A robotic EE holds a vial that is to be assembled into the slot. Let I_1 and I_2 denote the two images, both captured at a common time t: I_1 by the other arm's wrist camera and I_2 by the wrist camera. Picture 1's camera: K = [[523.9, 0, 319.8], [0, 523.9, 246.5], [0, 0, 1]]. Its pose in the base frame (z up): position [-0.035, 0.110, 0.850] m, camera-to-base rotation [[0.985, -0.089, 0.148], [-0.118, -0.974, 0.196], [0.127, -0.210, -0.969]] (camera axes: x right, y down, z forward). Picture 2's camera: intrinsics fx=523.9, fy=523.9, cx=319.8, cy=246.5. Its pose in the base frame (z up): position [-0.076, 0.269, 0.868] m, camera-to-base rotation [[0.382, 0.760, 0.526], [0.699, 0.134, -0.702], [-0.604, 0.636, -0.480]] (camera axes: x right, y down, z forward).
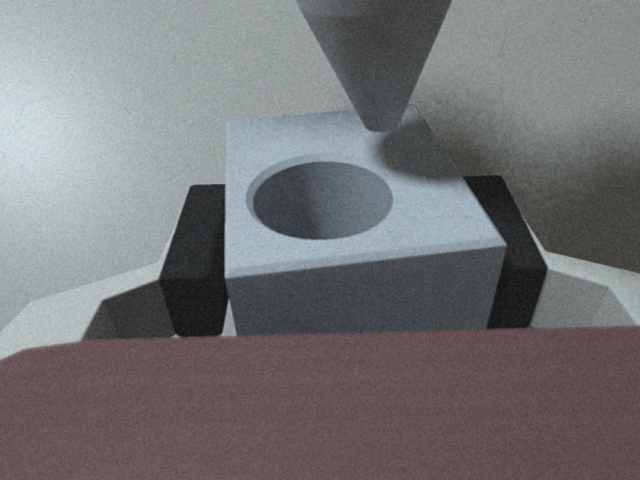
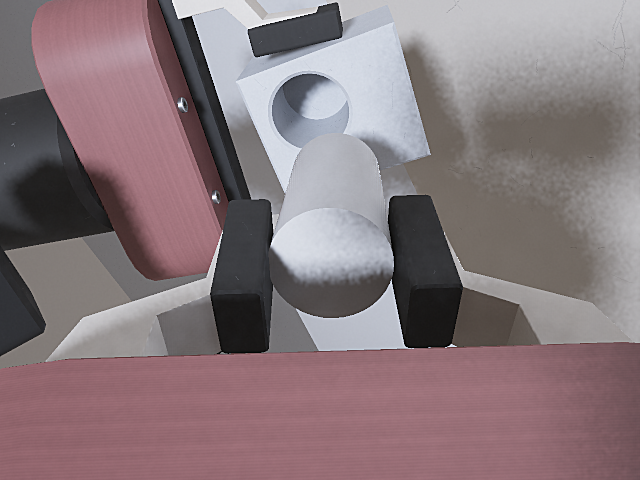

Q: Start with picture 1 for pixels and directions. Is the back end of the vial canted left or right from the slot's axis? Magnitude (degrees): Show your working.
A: Tip at (381, 124)
10 mm back along its center line: (379, 69)
If it were straight, that would be at (384, 70)
The difference has a component of 4.7 px left
At about 5.93 px/mm, that's 4.7 / 5.93 = 0.8 mm
Its back end leans asin(0.8 / 10) = 5° that way, so its tip points right
Final answer: 5° left
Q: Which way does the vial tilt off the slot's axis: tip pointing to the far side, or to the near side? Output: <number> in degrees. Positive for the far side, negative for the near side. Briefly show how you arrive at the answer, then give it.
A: Tip at (381, 124)
10 mm back along its center line: (379, 69)
If it were straight, that would be at (384, 70)
The difference has a component of 0.4 px to the far side
At about 2.25 px/mm, that's 0.4 / 2.25 = 0.2 mm
Its back end leans asin(0.2 / 10) = 1° that way, so its tip points to the near side
Final answer: -1
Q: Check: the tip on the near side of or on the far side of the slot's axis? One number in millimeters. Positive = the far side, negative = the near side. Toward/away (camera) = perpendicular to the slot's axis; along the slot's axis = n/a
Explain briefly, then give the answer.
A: Picture 1: tip at (381, 124), slot at (322, 191)
Picture 2: tip at (337, 152), slot at (310, 114)
Let g be the gap along the axis, d the offset away from picture 1's camera, and s the offset to the right in picture 1
s ≈ 10.7 mm
In picture 1 it looks 11.8 mm out along the axis: 0.83 g + 0.55 d - 0.04 s = 11.8
In picture 2 it looks 11.2 mm across the axis (right is positive): 0.93 d + 0.38 s = 11.2
Solving: g = 9.6 mm, d = 7.7 mm
Final answer: 7.7
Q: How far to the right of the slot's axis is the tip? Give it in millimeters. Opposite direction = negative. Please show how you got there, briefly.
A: Tip at (381, 124), slot at (322, 191)
Gap along the axis ≈ 9.5 mm
Pushed straight in, it lands at (379, 169)
Its miss has a component of 57.2 px right
Scale that way ≈ 5.33 px/mm
Offset = 57.2 / 5.33 = 10.7 mm
Final answer: 10.7
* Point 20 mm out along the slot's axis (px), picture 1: (318, 86)
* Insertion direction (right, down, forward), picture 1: [0.03, 0.77, 0.64]
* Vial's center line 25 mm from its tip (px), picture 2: (335, 179)
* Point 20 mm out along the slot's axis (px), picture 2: (305, 135)
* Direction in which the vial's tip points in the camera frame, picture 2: [0.05, -0.46, 0.89]
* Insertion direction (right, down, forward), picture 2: [0.05, -0.53, 0.85]
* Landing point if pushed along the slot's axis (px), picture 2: (338, 141)
